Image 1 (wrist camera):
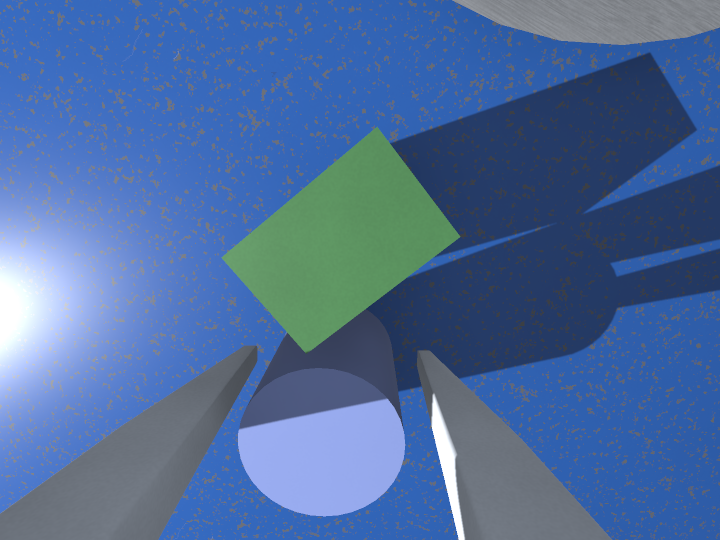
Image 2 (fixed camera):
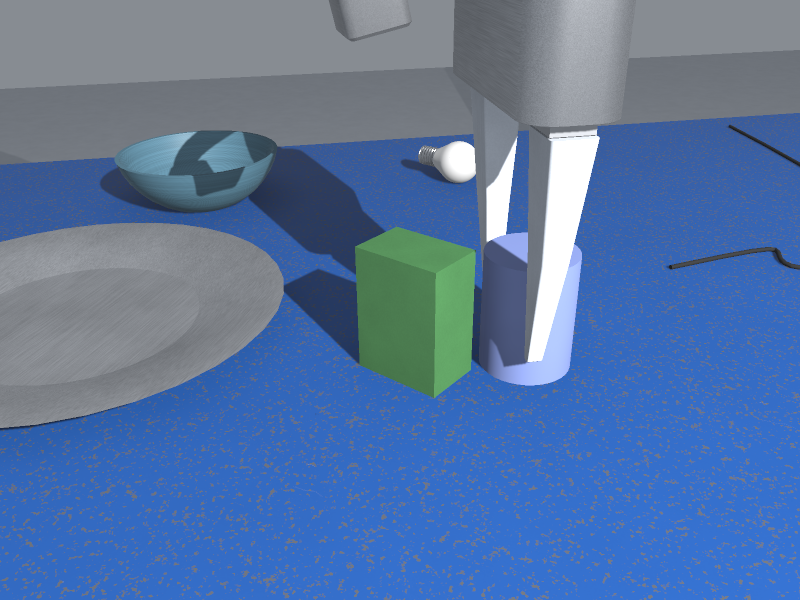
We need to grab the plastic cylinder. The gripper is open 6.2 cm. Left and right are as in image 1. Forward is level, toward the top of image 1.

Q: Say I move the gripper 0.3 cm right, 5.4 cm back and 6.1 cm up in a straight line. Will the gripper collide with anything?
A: No.
